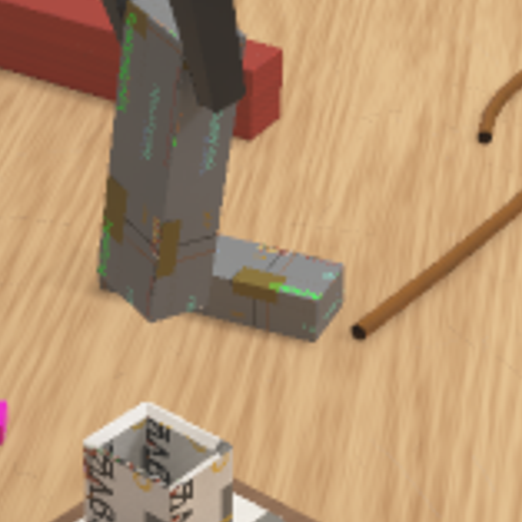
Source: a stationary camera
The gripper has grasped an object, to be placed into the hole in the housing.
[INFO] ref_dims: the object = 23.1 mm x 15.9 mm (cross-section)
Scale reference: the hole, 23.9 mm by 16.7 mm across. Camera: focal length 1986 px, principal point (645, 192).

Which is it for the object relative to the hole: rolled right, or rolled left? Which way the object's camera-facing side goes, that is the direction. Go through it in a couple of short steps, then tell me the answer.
Across its lower end, its midline runs from (122, 298) to (180, 282)
Matched to the hole, that would run from (128, 302) to (174, 278)
So it's rolled about 14° left
Answer: left
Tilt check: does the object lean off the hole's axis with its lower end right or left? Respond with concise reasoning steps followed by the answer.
Lower end at (151, 290)
50 mm back along its center line: (174, 111)
If it were straight, that would be at (149, 105)
The difference has a component of 25.1 px right
At about 4.53 px/mm, that's 25.1 / 4.53 = 5.5 mm
Its back end leans asin(5.5 / 50) = 6° that way, so its lower end points left
Answer: left
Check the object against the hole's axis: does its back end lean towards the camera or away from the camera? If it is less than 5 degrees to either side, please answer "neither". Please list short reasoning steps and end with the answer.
If it were straight, the object would be seen about 57° from end-on
It's seen about 55° from end-on
Its back end leans 57 - 55 = 2° towards the camera, so its lower end points away from the camera
Answer: neither
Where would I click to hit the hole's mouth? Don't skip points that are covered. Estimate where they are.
(158, 443)
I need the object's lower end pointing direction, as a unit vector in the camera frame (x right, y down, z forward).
[-0.23, 0.84, 0.49]
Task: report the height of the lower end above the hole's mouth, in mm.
45.1
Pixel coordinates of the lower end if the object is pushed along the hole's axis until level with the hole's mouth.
(153, 441)
